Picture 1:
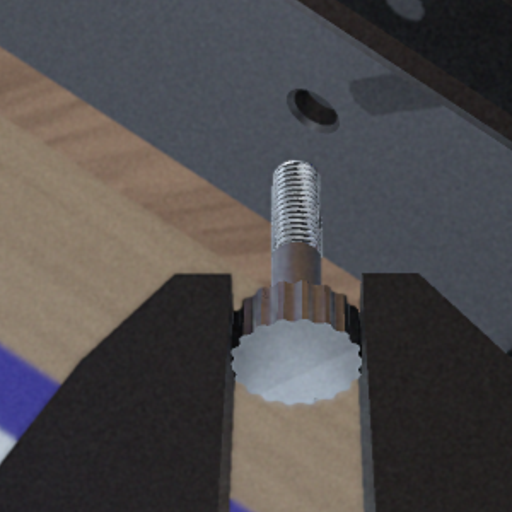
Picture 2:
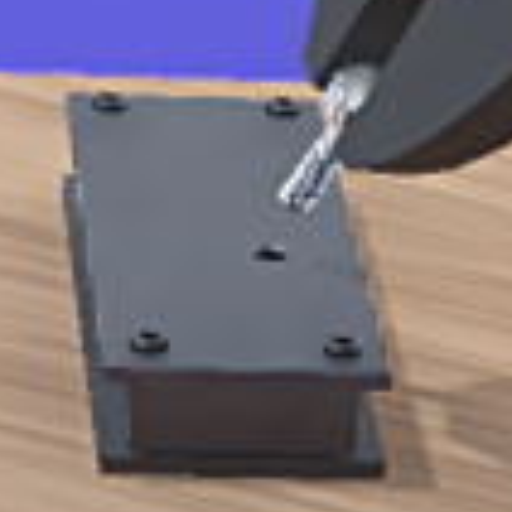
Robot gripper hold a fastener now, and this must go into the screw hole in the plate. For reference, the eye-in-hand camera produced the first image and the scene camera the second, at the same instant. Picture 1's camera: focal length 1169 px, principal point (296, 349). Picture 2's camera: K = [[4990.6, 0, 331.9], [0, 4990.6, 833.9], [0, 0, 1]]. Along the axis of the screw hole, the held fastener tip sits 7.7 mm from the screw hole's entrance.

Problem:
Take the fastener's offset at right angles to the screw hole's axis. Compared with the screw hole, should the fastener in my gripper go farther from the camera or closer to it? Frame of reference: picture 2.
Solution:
It should go farther from the camera.
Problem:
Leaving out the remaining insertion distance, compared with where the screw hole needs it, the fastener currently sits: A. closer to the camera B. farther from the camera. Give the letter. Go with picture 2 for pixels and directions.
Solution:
A
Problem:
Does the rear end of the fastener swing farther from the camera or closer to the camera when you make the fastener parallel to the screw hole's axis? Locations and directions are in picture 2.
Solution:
farther
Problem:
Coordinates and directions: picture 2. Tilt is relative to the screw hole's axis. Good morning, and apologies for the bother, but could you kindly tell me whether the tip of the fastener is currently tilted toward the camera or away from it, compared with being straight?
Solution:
Away
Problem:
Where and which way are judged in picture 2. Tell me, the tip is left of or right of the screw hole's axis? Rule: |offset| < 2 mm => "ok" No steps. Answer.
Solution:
right
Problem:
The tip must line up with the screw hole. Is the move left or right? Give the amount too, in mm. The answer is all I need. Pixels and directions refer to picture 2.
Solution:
left, 3 mm
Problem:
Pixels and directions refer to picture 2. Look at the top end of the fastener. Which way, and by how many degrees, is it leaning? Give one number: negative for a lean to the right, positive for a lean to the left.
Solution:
-24°
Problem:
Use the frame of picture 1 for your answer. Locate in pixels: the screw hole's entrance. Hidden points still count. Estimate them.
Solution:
(312, 111)
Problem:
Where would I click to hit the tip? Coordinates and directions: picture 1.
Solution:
(296, 176)
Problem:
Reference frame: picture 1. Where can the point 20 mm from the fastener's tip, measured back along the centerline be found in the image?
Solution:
(296, 360)
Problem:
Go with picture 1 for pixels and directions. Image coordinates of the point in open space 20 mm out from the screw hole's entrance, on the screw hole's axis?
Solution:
(192, 286)
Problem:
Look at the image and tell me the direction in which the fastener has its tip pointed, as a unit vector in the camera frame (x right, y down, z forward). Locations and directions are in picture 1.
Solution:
[0.00, -0.76, 0.66]
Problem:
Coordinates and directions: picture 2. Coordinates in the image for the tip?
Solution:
(295, 201)
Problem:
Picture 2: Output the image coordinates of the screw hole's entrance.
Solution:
(270, 252)
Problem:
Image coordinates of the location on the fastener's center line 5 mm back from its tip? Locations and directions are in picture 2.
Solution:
(314, 175)
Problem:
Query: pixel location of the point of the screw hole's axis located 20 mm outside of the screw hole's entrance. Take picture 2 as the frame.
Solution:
(280, 99)
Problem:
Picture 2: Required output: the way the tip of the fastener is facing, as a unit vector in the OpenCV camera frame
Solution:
[-0.46, 0.55, 0.69]
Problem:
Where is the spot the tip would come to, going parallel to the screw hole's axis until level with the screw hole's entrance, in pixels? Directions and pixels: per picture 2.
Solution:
(291, 259)
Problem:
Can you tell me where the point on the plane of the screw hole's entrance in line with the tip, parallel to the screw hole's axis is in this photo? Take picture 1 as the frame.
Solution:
(341, 111)
